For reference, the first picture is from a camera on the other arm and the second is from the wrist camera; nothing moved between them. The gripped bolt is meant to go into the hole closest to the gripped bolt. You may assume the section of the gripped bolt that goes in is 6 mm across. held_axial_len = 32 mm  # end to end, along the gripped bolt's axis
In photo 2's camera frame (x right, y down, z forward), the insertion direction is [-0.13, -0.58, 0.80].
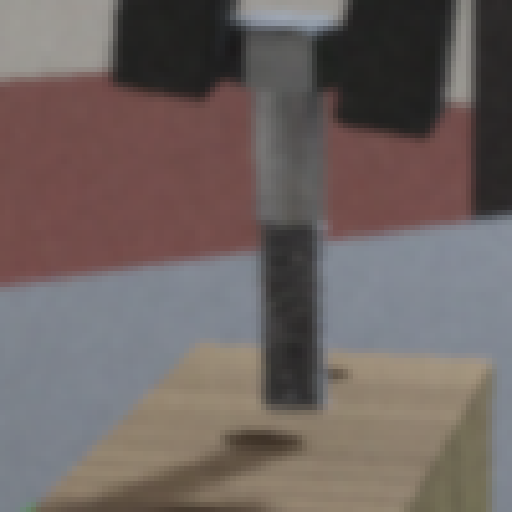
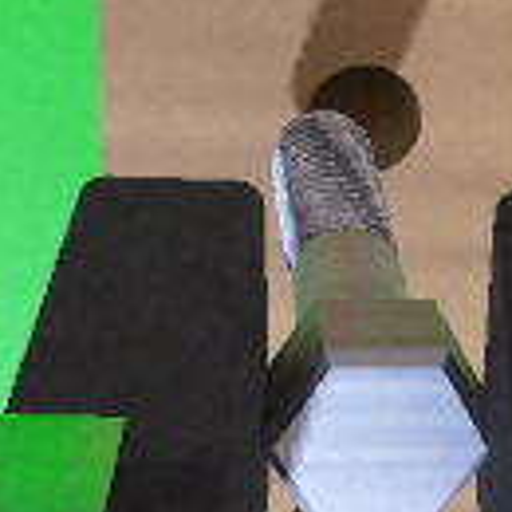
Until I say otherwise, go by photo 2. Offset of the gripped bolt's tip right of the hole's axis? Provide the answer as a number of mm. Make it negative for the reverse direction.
-2.9
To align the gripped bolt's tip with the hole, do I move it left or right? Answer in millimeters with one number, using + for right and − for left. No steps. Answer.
+2.9
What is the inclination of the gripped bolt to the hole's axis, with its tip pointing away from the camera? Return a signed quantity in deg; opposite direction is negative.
+1
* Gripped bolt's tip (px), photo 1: (294, 405)
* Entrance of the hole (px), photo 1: (261, 439)
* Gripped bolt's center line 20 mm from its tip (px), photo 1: (290, 167)
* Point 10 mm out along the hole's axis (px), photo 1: (259, 321)
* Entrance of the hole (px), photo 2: (363, 120)
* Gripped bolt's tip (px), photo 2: (321, 156)
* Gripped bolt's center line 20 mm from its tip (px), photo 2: (354, 320)
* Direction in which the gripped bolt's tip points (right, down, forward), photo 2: [-0.13, -0.56, 0.81]
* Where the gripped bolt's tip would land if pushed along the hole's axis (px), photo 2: (318, 137)
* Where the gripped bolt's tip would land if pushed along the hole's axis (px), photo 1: (294, 438)
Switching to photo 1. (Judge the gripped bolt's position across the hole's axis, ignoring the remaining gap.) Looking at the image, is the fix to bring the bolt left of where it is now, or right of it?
The fix is to bring it left.
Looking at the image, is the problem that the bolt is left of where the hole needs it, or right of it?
It's right of it.
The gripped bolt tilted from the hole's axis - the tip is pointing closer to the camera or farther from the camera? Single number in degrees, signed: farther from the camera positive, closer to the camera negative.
+1
